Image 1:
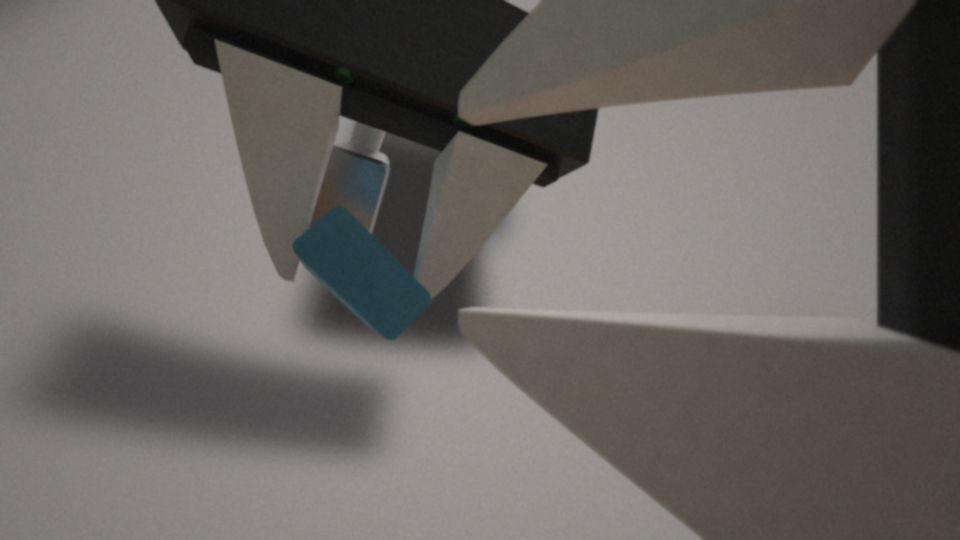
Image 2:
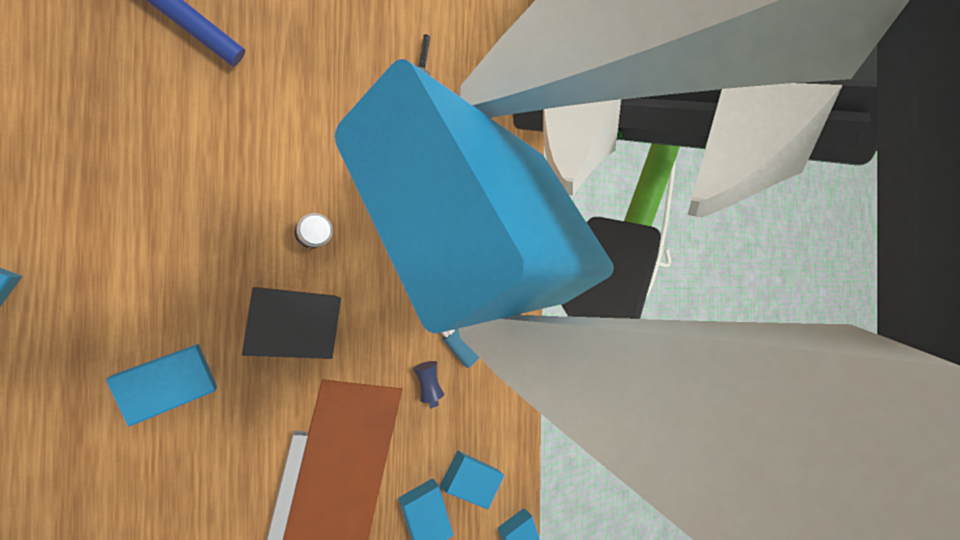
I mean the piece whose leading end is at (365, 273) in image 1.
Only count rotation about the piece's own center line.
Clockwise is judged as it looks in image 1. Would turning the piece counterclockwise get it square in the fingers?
yes
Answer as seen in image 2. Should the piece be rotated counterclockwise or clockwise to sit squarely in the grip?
clockwise
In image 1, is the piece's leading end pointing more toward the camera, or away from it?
toward
